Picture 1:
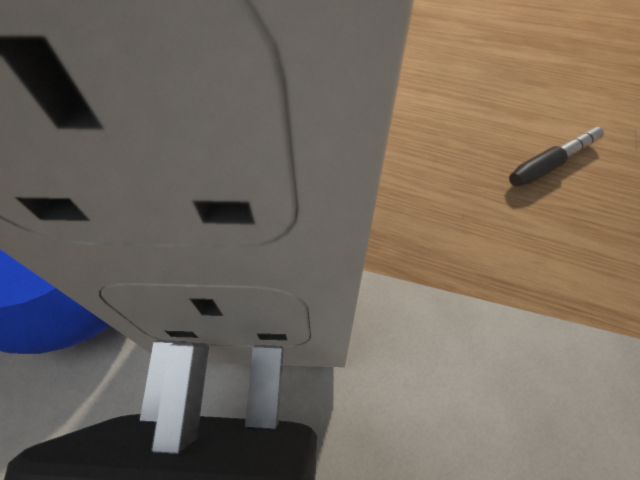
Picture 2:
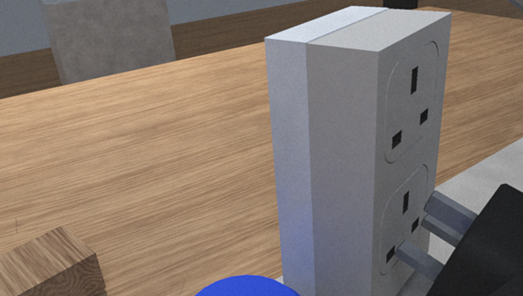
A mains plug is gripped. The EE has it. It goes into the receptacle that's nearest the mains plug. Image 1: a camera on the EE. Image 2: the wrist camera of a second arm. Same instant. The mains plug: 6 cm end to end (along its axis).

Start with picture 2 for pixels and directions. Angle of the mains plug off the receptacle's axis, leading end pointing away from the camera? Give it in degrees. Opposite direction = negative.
-10
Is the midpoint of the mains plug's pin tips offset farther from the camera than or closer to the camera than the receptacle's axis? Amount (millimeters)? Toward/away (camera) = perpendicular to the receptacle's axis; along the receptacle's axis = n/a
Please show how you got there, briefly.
Picture 2: leading end at (421, 214), receptacle at (404, 219)
Picture 1: leading end at (205, 342), receptacle at (216, 321)
Let g be the gap along the axis, d the offset away from picture 2's camera, and s the offset downward in picture 2
s ≈ -3.6 mm
In picture 2 it looks 5.0 mm out along the axis: 0.95 g + 0.31 d = 5.0
In picture 1 it looks -1.3 mm across the axis (right is positive): 0.95 d - 0.31 s = -1.3
Solving: g = 6.1 mm, d = -2.5 mm
=> closer, 2.5 mm
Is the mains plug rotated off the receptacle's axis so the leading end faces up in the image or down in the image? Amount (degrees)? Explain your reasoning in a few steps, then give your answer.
Leading end at (421, 214)
30 mm back along its center line: (500, 263)
If it were straight, that would be at (509, 243)
The difference has a component of 22.5 px down in the image
At about 2.98 px/mm, that's 22.5 / 2.98 = 7.6 mm
Its tail end leans asin(7.6 / 30) = 15° that way, so its leading end points up in the image
=> up, 15°
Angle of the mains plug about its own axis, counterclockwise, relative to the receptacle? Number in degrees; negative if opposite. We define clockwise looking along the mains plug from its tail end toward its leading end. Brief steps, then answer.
Across its leading end, its midline runs from (410, 235) to (432, 191)
Matched to the receptacle, that would run from (410, 235) to (432, 191)
So it's rolled about 0°
=> 0
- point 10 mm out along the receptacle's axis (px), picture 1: (206, 368)
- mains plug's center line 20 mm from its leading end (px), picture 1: (190, 457)
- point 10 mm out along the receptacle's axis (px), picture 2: (430, 227)
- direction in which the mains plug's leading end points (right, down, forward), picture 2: [-0.74, -0.49, 0.45]
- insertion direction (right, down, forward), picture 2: [-0.77, -0.23, 0.60]
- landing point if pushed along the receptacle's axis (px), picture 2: (405, 209)
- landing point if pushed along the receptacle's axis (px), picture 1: (211, 313)
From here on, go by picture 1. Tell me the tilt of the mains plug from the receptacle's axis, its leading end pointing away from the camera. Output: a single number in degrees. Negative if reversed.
-17
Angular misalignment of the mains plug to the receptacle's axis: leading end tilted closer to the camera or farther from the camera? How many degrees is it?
closer, 17°
